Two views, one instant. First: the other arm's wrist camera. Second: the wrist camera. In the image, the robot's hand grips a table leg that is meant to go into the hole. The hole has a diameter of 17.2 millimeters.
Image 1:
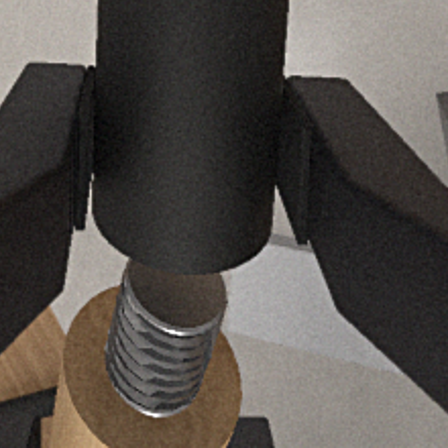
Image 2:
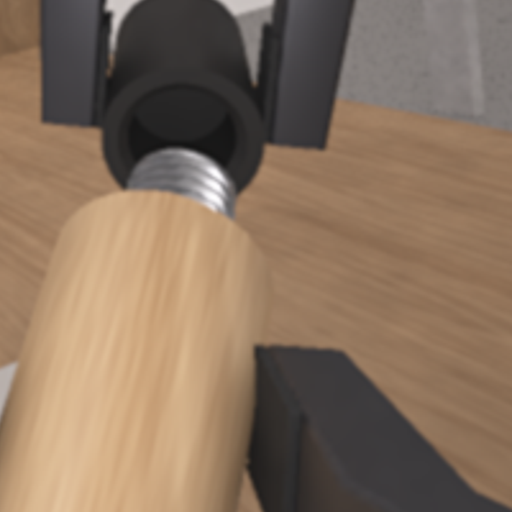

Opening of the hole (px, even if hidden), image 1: (180, 208)
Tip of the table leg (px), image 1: (176, 280)
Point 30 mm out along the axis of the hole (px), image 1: (171, 388)
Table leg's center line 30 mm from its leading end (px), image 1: (139, 413)
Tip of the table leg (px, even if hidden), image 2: (182, 191)
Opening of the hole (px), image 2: (181, 142)
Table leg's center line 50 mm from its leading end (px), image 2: (108, 488)
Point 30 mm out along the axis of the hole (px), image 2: (185, 243)
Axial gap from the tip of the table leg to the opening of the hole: 0.0131 m
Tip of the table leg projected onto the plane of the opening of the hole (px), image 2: (180, 151)
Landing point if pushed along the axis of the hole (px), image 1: (180, 201)
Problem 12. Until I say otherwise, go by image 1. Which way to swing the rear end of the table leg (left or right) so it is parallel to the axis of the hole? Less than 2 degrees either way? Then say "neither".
Right
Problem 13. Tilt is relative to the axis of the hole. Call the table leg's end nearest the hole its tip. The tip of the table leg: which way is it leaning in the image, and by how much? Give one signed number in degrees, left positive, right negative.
-9°
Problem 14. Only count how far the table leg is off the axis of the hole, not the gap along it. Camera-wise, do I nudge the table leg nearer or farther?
nearer
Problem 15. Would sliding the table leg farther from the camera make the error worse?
Yes
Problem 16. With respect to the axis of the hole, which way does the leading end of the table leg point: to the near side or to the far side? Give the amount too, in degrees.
Near side, 10 degrees
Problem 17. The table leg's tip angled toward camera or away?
toward
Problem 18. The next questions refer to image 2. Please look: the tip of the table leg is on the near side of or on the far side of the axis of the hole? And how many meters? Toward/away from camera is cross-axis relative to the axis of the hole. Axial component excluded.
Far side, 0.0016 m
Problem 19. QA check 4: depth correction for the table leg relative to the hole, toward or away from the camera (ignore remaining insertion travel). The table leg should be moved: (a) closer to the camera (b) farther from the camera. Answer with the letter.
a
